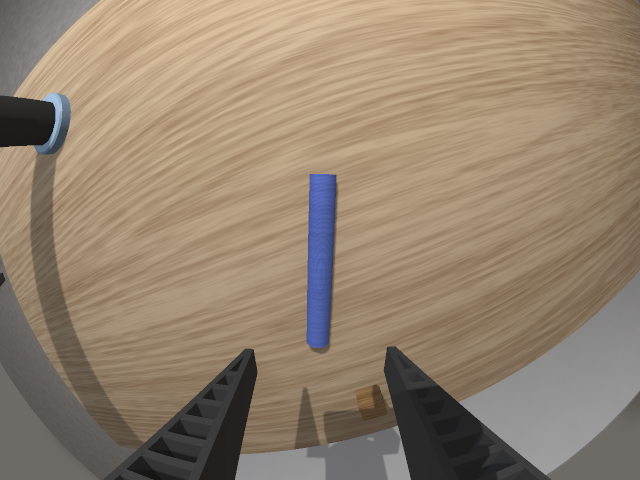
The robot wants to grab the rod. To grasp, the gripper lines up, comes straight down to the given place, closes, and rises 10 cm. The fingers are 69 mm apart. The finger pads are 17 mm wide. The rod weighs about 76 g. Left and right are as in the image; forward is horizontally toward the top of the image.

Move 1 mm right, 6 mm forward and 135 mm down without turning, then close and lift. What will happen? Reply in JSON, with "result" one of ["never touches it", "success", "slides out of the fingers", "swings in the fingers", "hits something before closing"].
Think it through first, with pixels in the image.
Open fingertips: (284, 267) and (355, 266)
Their height above the table: 13 mm
Way in: clear.
The fingers overlap it by 12 mm from their tips.
Width at the pads: 24 mm
Once gripped, the pads press on it about 5° from head-on.
Weight: about 76 g
Center of mass: (320, 266), 0 mm horizontally from the middle of where it's gripped
The pads can hold that.
Answer: {"result": "success"}

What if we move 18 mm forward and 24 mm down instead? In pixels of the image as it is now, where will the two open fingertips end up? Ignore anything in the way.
(260, 310) and (379, 308)

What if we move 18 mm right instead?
(288, 362) and (416, 356)
